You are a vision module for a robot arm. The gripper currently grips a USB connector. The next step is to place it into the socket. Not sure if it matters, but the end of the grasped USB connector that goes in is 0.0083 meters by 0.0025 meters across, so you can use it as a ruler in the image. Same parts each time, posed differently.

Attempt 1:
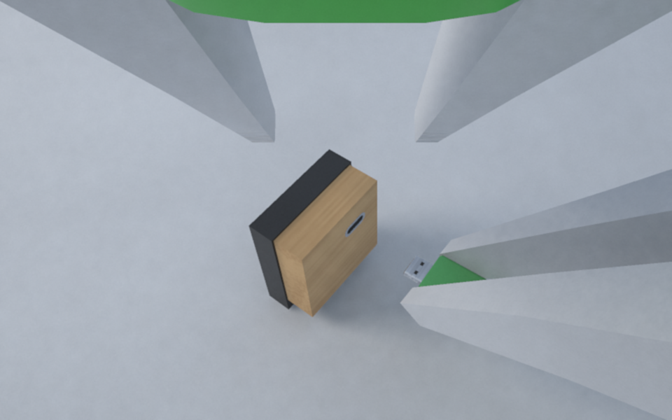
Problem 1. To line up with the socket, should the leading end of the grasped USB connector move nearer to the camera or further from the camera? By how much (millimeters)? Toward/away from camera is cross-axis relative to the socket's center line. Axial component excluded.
0.8 mm nearer

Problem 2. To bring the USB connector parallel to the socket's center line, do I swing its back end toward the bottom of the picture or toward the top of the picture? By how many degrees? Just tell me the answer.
2.2° down

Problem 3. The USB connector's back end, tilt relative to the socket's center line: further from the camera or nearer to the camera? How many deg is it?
1.1° further

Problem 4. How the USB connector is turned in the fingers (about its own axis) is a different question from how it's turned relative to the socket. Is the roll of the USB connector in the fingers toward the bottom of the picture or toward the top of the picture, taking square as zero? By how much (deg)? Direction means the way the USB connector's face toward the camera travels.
0.0°

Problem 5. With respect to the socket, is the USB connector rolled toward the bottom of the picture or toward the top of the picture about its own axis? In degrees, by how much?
2.6° down
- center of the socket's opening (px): [355, 224]
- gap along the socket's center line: 22.8 mm

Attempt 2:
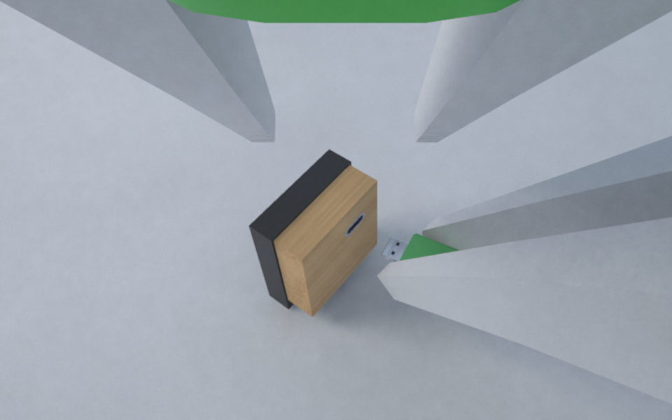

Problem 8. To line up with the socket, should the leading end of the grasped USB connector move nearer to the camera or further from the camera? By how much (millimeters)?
4.3 mm nearer

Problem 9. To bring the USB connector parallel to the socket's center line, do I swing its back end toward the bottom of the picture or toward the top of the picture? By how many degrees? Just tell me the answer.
9.3° down

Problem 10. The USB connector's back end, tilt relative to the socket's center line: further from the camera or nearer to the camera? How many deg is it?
3.4° further

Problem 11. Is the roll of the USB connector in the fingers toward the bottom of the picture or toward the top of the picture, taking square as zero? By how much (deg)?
5.1° down

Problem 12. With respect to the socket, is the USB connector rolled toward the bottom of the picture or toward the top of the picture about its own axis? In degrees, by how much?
4.8° down
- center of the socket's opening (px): [355, 224]
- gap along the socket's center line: 11.8 mm

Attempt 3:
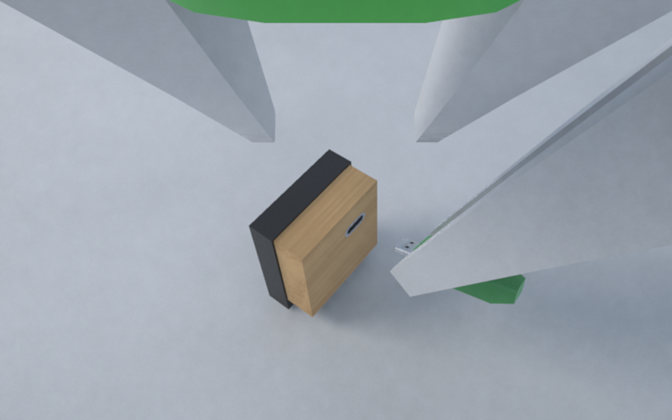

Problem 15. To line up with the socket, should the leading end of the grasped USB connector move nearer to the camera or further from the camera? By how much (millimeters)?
1.0 mm nearer

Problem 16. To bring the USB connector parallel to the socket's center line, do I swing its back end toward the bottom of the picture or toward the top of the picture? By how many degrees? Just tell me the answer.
10.0° down

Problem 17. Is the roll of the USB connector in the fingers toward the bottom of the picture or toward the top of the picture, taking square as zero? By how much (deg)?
17.5° up

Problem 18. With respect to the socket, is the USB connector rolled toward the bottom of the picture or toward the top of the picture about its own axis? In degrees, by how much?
28.5° up
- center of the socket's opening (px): [355, 224]
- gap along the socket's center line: 16.3 mm

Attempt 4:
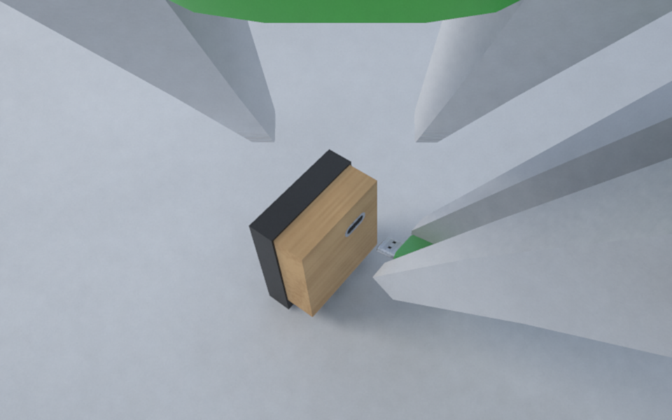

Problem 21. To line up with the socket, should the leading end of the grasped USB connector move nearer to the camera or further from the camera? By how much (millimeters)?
1.7 mm nearer

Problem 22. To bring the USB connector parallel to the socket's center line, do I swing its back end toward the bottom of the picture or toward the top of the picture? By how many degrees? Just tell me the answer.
7.3° down

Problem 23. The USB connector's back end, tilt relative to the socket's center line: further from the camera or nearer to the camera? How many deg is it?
3.0° further

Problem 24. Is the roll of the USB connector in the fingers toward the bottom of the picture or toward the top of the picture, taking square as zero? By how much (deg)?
24.9° up

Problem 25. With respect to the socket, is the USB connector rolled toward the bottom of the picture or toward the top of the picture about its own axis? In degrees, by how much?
23.9° up
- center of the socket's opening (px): [355, 224]
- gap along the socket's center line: 10.9 mm

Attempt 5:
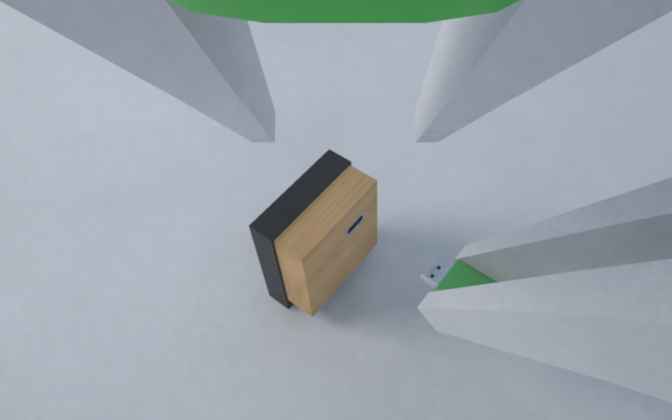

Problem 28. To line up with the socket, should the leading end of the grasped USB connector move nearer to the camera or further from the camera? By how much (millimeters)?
0.0 mm

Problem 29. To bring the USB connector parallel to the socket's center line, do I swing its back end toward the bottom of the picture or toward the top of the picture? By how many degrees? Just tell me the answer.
0.0°

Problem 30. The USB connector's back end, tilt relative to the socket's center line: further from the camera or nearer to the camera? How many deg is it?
0.0°

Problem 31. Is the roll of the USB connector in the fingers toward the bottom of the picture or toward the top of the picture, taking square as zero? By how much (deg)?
0.0°

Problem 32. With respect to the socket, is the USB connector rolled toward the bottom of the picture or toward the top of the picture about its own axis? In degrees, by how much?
0.0°
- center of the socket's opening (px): [355, 224]
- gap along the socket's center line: 28.0 mm

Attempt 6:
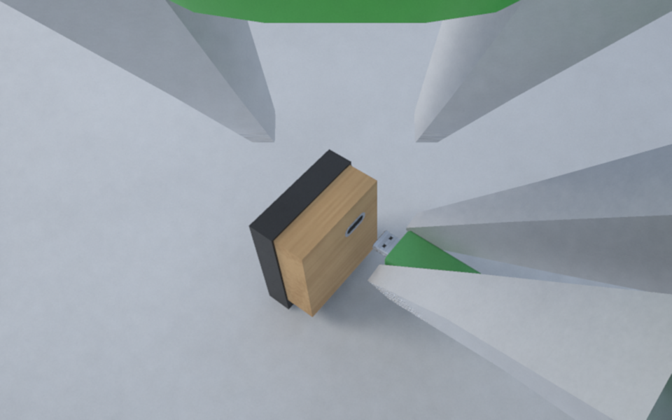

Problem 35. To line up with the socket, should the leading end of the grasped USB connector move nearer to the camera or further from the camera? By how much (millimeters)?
2.8 mm nearer

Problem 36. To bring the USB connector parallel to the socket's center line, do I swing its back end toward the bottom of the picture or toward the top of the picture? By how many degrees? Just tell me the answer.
0.4° up

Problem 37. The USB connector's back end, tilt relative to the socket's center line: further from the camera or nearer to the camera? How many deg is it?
0.7° further

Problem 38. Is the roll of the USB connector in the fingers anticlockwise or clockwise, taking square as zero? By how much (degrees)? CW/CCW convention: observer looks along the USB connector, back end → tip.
12.7° clockwise

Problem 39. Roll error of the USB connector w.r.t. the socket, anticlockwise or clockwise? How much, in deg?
0.9° anticlockwise
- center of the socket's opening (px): [355, 224]
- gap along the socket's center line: 8.8 mm

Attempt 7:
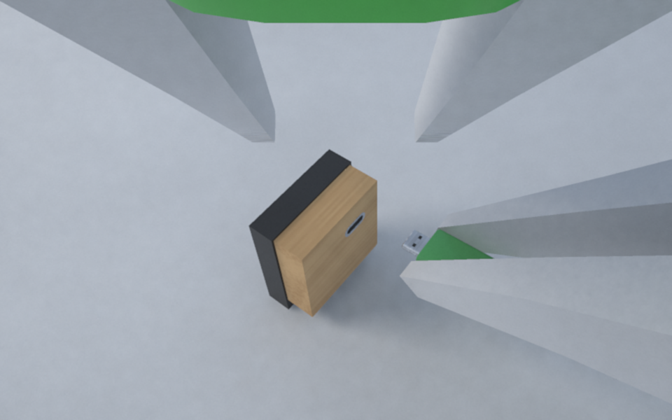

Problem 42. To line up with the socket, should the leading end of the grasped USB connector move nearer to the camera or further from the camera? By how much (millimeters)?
4.8 mm nearer

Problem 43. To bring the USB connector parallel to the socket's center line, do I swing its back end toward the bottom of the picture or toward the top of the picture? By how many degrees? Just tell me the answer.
1.8° down

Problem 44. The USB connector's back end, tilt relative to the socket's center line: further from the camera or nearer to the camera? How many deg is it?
0.9° further

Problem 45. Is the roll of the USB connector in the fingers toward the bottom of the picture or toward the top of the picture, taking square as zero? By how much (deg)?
5.8° up

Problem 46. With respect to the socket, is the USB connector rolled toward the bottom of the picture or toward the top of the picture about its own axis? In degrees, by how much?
0.8° up
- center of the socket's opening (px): [355, 224]
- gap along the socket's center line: 16.6 mm
